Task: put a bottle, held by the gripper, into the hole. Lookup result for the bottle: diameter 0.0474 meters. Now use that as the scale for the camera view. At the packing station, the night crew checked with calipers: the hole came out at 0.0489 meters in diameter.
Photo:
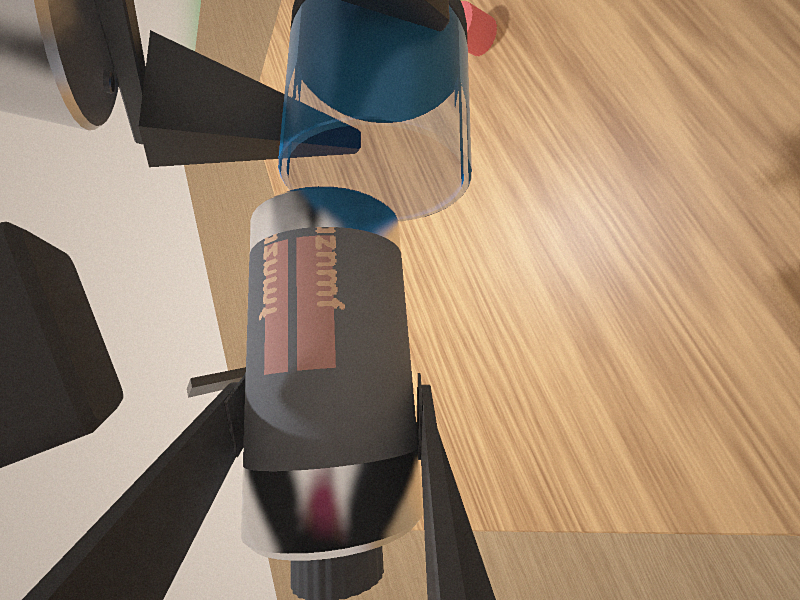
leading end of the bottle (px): (327,223)
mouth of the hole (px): (376,183)
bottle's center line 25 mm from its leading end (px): (329,294)
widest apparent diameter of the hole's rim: 177 px
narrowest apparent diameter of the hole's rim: 94 px
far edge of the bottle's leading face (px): (329,249)
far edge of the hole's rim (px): (370,219)
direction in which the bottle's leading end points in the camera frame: [-0.08, -0.96, 0.27]
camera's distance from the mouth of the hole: 10.8 cm
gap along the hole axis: 3 mm
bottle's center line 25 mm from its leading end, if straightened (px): (323,296)
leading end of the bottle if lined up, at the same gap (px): (376,194)
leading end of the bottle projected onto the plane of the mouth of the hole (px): (328,213)

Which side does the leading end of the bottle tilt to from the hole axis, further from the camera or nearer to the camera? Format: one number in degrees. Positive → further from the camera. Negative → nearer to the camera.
+4

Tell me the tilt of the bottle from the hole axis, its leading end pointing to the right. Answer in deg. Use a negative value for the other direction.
-5

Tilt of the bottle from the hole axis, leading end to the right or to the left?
left

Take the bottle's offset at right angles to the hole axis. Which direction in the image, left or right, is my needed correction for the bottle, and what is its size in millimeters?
Right, 14 mm

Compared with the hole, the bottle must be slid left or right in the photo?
Right

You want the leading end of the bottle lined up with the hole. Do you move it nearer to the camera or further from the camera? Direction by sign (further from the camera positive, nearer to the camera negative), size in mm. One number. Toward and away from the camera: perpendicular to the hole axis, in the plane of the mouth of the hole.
-22

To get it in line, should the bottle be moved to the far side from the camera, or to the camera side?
To the camera side, 22 mm.
